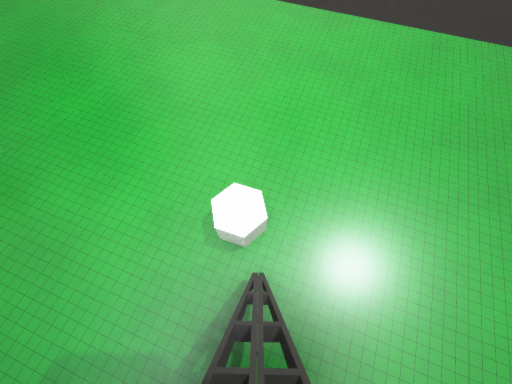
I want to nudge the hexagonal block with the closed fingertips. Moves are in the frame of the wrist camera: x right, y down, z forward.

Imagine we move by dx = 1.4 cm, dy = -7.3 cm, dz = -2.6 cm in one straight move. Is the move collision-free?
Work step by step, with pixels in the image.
Path of the gripper's tip: (258, 275) to (281, 165)
Height above the table: 1.7 cm to 7.2 cm
Nothing is in the way.
Answer: Yes
